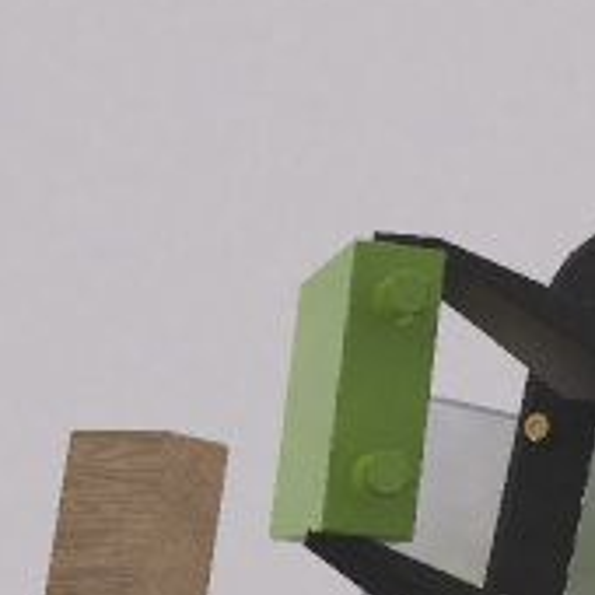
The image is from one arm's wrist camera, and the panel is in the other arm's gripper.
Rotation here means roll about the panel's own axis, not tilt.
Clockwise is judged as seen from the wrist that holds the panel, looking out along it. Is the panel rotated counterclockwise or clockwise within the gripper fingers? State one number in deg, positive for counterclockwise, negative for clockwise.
-6
